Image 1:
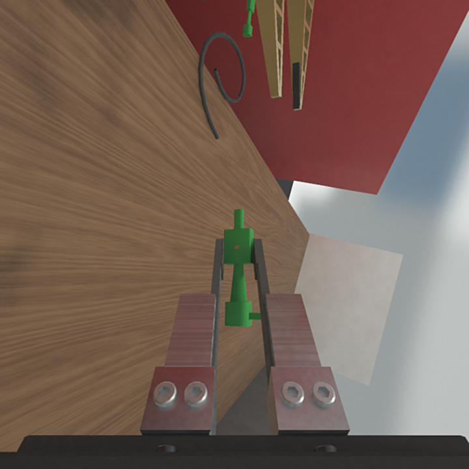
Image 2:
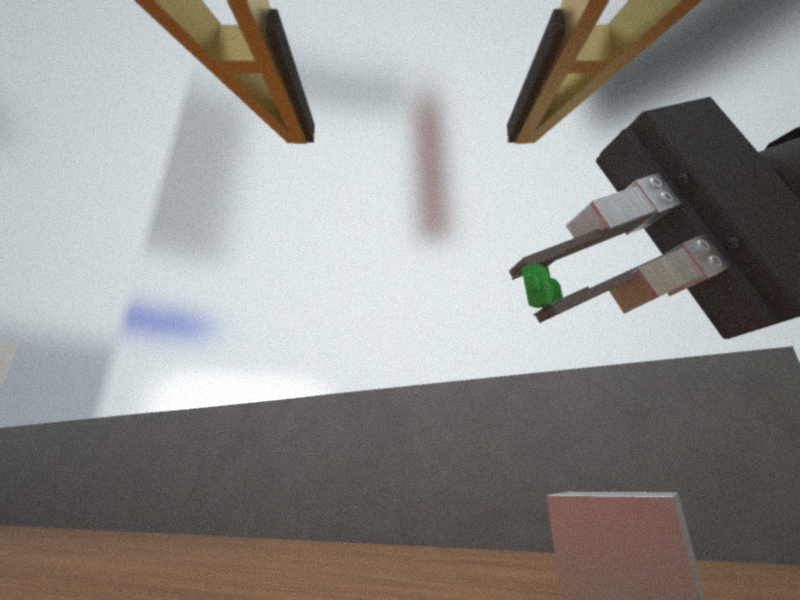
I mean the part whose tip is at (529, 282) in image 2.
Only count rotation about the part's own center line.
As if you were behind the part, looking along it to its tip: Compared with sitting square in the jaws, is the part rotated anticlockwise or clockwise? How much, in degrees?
19° anticlockwise
